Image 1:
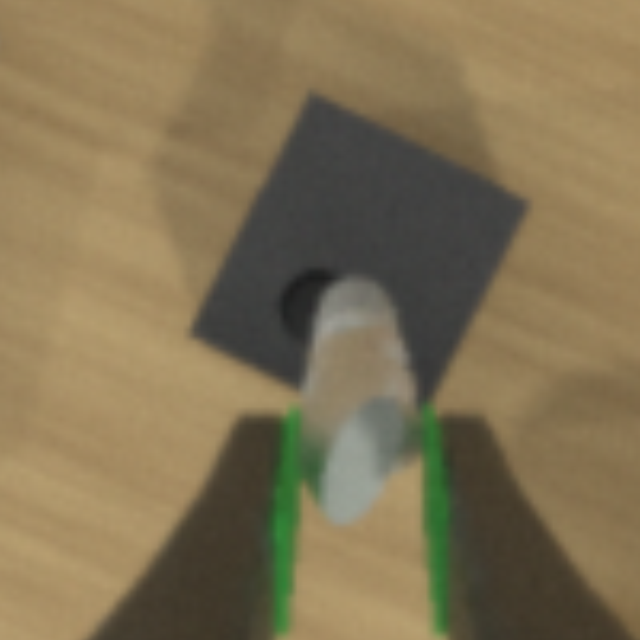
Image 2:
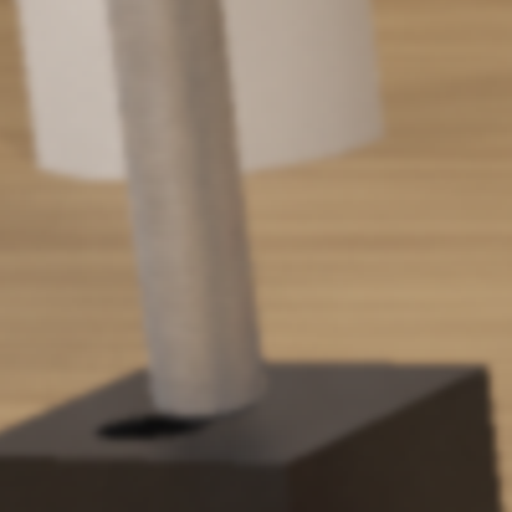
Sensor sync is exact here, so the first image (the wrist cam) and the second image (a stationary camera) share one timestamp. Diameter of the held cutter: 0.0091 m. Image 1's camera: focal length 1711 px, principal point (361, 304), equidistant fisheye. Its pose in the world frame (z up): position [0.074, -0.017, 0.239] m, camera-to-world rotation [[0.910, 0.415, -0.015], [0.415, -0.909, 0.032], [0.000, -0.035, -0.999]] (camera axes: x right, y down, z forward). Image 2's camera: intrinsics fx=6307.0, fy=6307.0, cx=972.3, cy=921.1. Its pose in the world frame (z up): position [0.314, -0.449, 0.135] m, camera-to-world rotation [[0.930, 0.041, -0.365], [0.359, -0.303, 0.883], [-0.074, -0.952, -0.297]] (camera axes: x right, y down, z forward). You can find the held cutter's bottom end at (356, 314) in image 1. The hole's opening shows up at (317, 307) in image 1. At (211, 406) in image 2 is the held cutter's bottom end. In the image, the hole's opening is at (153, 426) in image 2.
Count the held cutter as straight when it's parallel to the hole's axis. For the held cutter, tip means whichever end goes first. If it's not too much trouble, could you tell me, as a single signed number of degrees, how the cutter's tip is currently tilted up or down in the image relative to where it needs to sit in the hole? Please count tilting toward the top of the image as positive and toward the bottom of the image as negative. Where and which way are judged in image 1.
+7°
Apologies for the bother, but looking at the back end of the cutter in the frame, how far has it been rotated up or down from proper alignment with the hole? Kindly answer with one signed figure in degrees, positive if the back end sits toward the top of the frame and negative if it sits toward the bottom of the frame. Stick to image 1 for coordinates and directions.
-7°
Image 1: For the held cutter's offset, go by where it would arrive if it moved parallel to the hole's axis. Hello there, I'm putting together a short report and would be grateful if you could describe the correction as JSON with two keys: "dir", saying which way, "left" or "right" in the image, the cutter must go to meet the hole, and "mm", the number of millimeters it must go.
{"dir": "left", "mm": 5}
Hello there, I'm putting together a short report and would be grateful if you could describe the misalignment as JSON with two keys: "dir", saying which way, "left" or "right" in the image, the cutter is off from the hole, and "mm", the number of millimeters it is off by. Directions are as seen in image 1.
{"dir": "right", "mm": 5}
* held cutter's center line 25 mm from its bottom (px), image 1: (356, 335)
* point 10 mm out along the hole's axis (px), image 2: (139, 304)
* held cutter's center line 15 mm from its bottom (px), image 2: (190, 227)
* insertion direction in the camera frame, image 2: [0.07, 0.95, 0.30]
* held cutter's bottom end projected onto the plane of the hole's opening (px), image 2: (213, 424)
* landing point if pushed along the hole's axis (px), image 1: (356, 315)
